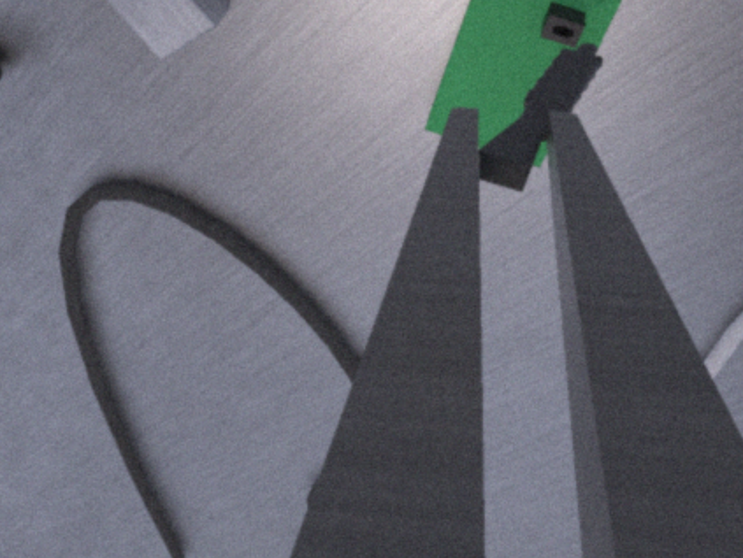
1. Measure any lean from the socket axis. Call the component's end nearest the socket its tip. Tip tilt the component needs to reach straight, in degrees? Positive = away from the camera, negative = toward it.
-7°

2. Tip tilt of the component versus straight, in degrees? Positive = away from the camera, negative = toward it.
+7°

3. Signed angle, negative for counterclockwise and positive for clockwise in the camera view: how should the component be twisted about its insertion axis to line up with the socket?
14°

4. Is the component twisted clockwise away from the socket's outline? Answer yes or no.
No

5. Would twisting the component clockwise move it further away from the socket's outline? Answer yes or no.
No

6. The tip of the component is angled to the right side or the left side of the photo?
It is angled to the right side.

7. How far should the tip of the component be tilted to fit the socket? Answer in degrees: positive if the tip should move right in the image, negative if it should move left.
-14°

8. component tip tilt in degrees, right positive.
14

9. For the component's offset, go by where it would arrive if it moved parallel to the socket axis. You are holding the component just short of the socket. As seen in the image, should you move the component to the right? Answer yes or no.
No

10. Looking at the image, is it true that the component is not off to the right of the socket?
No

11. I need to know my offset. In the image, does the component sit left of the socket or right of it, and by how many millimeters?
Right of it, 6.1 mm
